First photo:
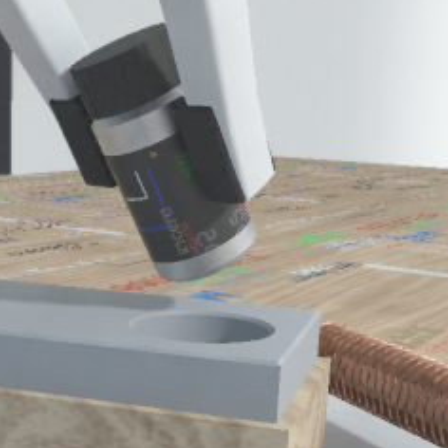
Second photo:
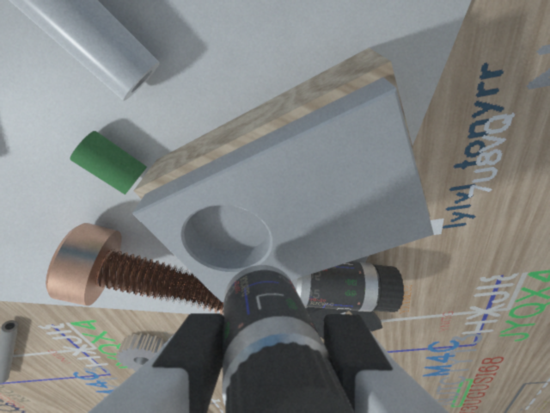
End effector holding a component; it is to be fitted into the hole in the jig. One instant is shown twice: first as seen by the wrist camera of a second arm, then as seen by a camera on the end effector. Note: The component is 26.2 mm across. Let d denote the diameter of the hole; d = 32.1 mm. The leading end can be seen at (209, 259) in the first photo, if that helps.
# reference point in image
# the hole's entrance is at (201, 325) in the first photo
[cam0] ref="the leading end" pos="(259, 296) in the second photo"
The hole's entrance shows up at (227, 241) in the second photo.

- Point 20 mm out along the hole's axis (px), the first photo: (206, 239)
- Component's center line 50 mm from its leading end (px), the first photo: (128, 69)
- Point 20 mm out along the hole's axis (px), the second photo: (217, 285)
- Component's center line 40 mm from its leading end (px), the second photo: (279, 380)
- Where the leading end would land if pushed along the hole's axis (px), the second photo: (261, 270)
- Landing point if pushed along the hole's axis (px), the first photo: (206, 308)

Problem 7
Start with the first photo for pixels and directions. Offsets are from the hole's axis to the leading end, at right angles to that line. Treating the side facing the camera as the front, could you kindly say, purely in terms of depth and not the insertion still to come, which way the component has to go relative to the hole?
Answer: Toward the front

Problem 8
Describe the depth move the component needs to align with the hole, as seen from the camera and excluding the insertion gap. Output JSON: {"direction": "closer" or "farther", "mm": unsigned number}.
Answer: {"direction": "closer", "mm": 20}

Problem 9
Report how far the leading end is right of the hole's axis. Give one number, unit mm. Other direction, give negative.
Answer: +1

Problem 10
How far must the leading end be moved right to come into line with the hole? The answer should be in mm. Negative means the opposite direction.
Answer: -1

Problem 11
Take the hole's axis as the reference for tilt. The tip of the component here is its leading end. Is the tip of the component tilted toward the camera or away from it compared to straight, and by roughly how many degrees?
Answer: Away from the camera, 13°

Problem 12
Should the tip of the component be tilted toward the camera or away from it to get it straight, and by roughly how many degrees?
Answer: Toward the camera, 13°

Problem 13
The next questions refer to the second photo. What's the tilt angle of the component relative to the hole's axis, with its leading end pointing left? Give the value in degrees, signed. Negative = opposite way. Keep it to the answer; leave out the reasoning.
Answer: +6
